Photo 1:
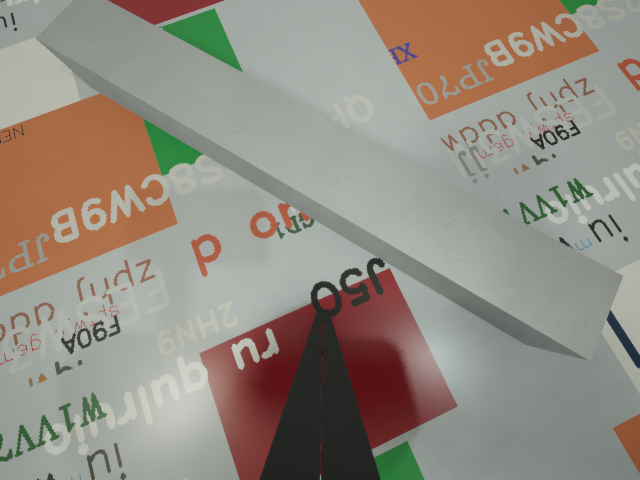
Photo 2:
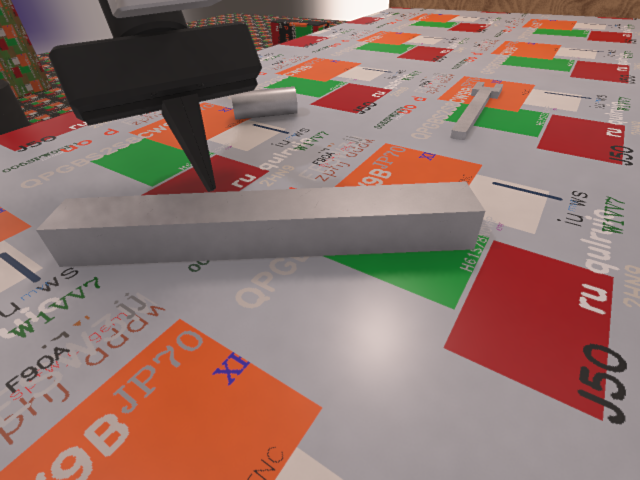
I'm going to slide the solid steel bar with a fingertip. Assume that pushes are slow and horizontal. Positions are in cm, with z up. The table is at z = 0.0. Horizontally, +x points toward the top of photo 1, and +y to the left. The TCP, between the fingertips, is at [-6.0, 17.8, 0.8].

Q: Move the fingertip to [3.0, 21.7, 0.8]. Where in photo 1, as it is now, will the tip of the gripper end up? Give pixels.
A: [248, 143]

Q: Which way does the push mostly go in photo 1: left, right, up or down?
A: up

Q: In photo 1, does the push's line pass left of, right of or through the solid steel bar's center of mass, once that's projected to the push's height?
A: Left of it

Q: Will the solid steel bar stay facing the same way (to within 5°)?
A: No.
